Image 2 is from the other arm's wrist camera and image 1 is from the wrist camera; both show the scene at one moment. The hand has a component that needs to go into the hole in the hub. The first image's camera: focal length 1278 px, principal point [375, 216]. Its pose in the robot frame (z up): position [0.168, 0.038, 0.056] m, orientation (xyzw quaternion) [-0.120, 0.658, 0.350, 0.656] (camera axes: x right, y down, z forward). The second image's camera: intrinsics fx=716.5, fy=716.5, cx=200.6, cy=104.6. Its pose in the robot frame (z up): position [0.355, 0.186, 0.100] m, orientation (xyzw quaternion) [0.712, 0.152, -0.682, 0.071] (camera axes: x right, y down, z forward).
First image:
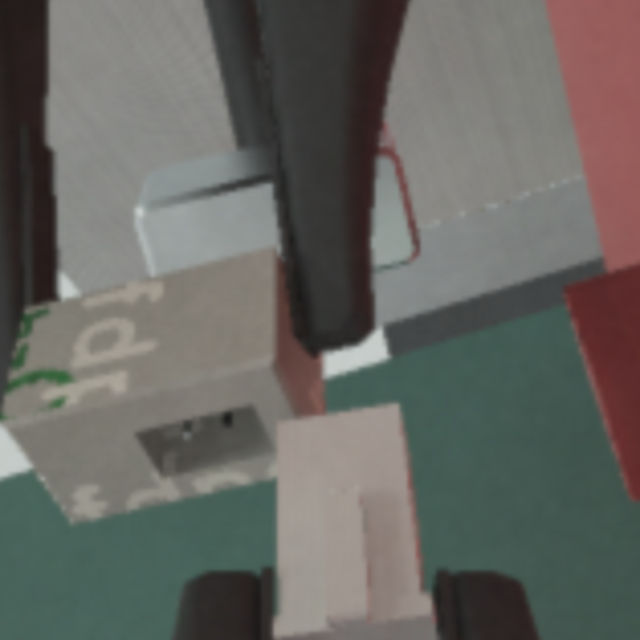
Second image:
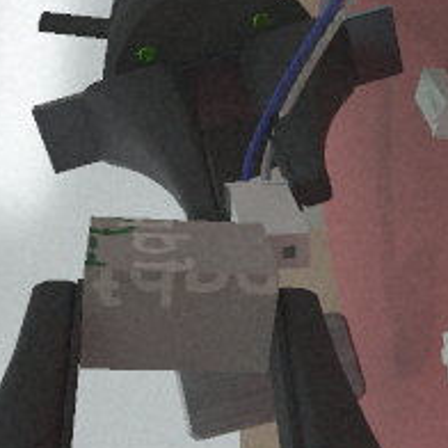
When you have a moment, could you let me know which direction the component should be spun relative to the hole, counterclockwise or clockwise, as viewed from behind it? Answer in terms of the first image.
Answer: Counterclockwise
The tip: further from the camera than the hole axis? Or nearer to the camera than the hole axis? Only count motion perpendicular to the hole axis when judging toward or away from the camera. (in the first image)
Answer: nearer
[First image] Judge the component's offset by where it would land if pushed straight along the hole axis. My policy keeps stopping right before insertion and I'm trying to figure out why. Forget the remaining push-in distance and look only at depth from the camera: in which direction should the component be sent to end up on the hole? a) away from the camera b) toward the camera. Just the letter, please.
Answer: a
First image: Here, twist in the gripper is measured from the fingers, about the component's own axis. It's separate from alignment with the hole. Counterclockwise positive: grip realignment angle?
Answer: -13°
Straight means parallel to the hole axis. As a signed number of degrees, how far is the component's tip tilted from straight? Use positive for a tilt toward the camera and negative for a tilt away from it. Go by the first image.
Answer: -3°
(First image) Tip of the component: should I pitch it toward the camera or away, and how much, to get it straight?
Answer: Toward, 3°
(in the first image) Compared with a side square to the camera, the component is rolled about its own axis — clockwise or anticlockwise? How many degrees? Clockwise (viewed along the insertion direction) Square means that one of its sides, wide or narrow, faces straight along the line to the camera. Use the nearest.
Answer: anticlockwise, 7 degrees
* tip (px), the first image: [343, 435]
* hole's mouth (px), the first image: [206, 442]
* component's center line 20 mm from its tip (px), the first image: [355, 614]
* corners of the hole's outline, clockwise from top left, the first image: [133, 432], [252, 404], [277, 452], [162, 478]
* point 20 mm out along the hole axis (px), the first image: [195, 625]
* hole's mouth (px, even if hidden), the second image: [197, 261]
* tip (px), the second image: [276, 253]
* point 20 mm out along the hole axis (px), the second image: [189, 206]
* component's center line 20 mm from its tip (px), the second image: [260, 205]
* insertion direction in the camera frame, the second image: [0.08, 0.32, -0.94]
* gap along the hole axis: 2.4 mm
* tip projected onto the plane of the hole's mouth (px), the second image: [279, 260]
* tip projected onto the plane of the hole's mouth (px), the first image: [342, 416]
